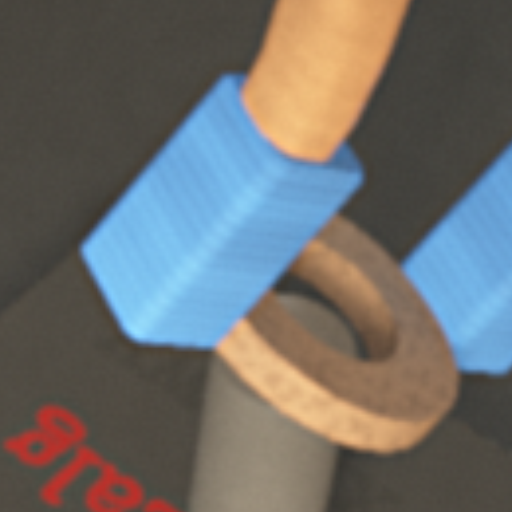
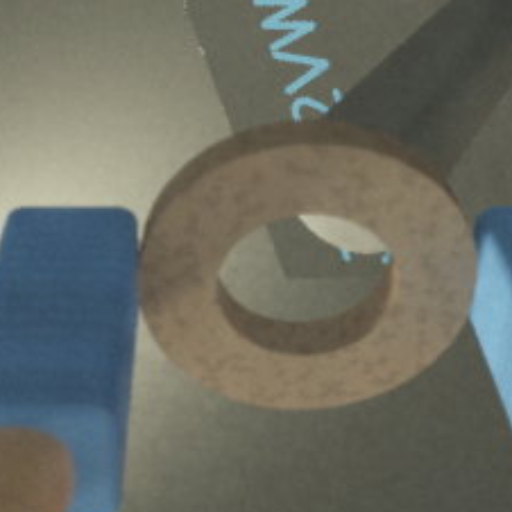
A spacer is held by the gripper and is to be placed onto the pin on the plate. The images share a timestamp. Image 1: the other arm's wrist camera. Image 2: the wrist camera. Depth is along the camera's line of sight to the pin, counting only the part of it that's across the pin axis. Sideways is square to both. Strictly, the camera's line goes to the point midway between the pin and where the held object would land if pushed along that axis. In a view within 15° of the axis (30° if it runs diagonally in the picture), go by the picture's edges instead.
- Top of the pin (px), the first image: (285,350)
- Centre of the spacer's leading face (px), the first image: (303,327)
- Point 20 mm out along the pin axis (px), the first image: (311,206)
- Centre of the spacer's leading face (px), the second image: (302,256)
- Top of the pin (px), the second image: (348,188)
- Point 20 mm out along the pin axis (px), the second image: (245,305)
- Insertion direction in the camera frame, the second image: [0.52, -0.32, 0.79]
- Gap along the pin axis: 7.6 mm
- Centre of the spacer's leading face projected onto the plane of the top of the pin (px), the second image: (336,216)
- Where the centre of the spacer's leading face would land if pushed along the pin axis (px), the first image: (293,379)
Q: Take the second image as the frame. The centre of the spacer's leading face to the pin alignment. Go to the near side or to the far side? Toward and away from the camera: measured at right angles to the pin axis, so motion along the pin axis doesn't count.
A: Near side
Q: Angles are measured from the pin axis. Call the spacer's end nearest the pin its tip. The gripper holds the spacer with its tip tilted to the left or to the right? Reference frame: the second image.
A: The tip is tilted to the left.
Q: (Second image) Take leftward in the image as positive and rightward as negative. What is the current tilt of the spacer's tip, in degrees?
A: 29.3°
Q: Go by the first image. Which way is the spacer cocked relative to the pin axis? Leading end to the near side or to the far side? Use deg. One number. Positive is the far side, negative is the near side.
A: -16.9
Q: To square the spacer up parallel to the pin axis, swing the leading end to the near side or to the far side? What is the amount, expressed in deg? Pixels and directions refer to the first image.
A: Far side, 16.9°
